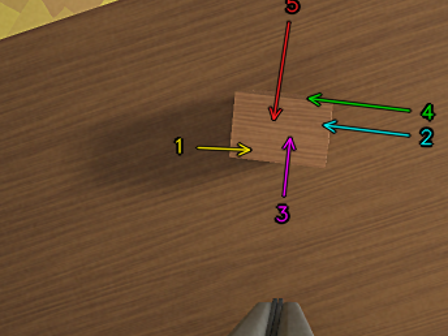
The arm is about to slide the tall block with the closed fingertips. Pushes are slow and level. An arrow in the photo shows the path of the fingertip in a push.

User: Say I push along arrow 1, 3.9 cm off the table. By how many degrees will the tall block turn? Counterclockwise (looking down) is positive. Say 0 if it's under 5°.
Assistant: 18
